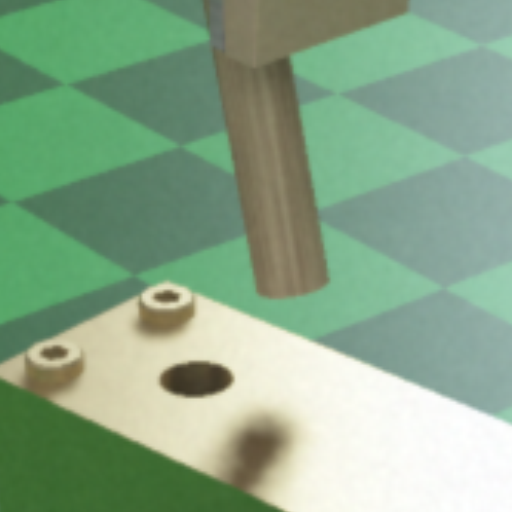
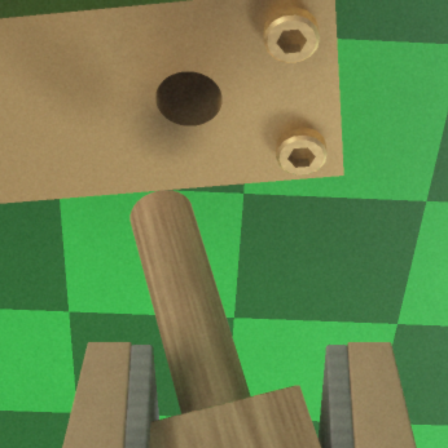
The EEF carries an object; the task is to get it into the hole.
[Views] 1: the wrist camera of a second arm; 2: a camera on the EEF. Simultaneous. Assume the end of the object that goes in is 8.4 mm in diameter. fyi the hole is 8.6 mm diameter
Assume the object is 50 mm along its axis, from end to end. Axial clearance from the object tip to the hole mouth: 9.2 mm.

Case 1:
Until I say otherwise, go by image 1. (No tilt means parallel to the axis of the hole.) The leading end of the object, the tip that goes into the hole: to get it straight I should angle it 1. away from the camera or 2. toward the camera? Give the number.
1

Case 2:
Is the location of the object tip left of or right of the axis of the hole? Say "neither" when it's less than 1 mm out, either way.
Right

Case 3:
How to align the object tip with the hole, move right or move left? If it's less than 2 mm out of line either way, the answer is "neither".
Left

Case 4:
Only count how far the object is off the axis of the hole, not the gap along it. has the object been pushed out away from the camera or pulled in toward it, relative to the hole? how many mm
pushed out away from the camera, 4.4 mm

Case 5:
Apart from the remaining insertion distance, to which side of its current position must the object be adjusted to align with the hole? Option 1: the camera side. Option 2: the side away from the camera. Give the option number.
1

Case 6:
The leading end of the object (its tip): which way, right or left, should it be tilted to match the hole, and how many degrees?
Left, 9°

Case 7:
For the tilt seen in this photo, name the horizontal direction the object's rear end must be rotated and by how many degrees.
Right, 9°
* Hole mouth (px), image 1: (196, 379)
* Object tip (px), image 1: (293, 286)
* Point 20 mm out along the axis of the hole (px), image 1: (190, 219)
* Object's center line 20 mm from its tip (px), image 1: (262, 114)
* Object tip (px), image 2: (161, 214)
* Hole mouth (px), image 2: (188, 99)
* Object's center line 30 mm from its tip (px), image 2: (210, 385)
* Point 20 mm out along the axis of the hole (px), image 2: (184, 206)
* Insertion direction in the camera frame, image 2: [0.00, -0.81, 0.58]
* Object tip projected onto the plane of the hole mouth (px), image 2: (163, 167)
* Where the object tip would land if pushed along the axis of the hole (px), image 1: (294, 357)

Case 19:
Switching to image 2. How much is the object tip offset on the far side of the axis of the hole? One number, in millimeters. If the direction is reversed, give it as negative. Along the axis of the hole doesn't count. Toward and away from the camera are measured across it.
11.7

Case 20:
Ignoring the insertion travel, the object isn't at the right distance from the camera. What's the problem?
It's too far from the camera.

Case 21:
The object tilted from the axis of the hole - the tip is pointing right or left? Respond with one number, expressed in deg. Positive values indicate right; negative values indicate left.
-13

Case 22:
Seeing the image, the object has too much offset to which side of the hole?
The left
